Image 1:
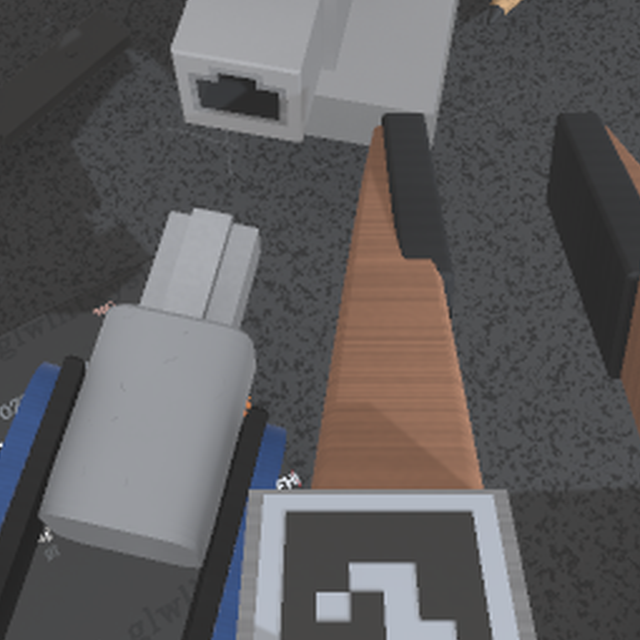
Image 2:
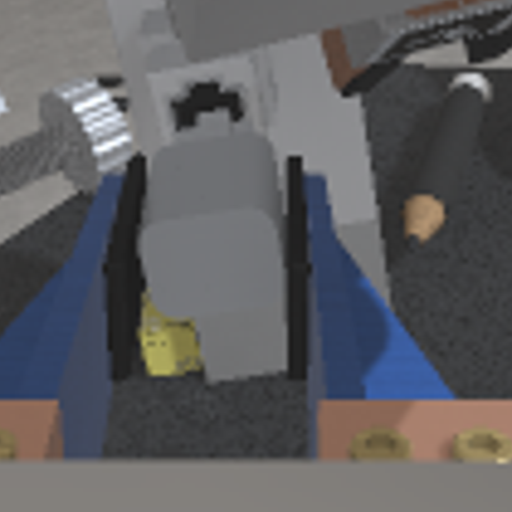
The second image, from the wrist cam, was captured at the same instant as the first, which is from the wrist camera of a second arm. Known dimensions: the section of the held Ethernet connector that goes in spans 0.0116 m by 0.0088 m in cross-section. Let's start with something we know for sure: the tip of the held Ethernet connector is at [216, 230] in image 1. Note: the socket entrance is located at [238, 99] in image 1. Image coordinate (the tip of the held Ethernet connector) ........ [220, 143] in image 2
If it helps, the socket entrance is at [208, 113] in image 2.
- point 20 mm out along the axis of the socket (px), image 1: [203, 218]
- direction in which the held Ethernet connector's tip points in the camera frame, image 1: [0.21, -0.84, 0.49]
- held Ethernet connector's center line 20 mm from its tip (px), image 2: [216, 197]
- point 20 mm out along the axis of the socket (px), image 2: [205, 159]
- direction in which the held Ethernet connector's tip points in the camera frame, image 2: [-0.01, -0.47, 0.88]
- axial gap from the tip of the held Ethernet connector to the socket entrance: 23 mm
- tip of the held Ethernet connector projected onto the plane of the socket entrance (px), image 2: [221, 91]
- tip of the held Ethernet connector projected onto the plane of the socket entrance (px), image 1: [258, 88]

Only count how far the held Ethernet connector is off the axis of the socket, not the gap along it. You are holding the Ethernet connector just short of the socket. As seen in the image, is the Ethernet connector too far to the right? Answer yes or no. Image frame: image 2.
Yes

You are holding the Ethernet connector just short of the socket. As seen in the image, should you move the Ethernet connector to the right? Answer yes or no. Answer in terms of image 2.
No

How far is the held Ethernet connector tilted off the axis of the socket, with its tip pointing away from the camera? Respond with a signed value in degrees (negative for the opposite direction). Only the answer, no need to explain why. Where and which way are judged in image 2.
0

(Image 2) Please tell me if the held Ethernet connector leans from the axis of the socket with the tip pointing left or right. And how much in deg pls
1° right

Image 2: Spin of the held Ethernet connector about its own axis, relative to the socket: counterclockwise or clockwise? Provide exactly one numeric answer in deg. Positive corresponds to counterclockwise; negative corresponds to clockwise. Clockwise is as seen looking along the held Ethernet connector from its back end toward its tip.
-1

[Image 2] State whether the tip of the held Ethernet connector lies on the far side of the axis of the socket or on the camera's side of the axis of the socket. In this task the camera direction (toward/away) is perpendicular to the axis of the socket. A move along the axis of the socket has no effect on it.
camera's side

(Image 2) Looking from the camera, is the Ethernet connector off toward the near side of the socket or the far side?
Near side

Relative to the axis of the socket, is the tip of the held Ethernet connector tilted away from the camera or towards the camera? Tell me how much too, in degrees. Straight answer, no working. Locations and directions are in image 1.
0°
